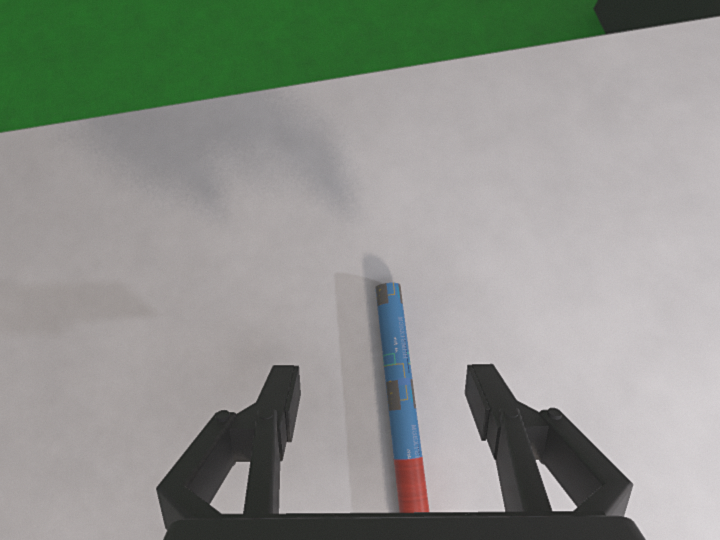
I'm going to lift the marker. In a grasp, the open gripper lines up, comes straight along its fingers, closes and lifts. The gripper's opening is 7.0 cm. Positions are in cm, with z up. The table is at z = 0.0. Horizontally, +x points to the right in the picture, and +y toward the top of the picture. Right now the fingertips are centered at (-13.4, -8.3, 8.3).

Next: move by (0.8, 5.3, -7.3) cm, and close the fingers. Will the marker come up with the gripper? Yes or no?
Yes
